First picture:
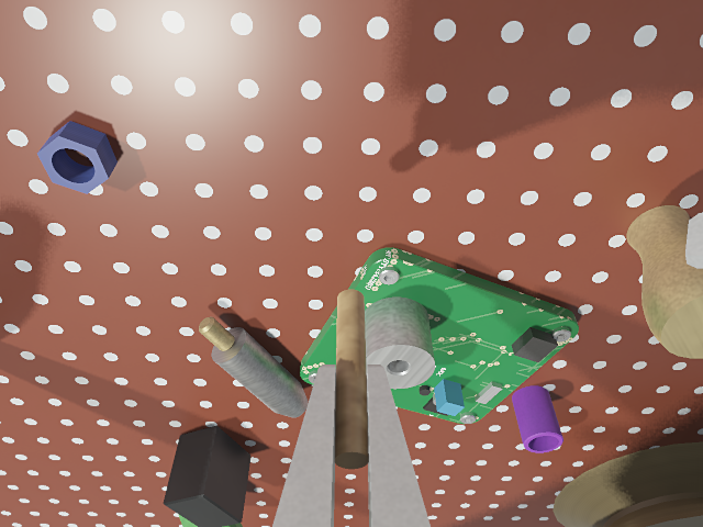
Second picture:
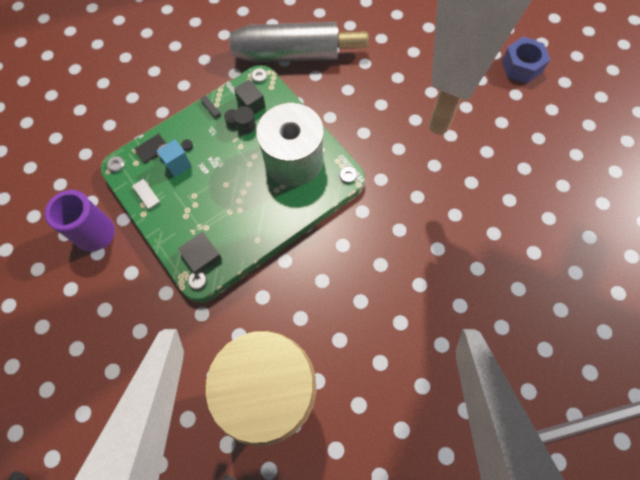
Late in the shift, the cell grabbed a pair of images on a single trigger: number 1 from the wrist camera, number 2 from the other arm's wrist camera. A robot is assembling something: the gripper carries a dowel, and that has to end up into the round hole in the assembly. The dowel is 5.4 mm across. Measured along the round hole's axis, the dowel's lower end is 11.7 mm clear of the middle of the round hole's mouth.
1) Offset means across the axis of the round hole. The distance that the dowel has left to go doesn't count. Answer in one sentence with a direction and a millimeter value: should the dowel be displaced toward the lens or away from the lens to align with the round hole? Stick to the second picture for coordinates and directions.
It should be displaced 2 mm away from the lens.
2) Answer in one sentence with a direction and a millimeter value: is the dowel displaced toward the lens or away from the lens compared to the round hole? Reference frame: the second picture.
It is displaced 2 mm toward the lens.
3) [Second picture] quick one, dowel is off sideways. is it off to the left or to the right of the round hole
to the right
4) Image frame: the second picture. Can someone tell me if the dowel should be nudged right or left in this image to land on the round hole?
It should be nudged left.
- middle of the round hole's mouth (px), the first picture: (398, 367)
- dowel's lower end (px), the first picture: (350, 298)
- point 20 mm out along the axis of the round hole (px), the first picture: (404, 437)
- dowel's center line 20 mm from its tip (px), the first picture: (351, 382)
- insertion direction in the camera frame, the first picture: [0.00, -0.68, 0.73]
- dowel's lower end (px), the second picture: (439, 125)
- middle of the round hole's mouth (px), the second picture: (290, 130)
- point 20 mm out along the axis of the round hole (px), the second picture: (284, 85)
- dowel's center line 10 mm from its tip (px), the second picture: (447, 102)
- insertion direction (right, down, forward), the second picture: [0.02, 0.36, 0.93]
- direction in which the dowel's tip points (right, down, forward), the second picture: [0.02, 0.36, 0.93]
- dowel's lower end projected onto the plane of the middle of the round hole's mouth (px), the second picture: (430, 149)
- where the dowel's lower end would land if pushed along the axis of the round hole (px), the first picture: (350, 259)
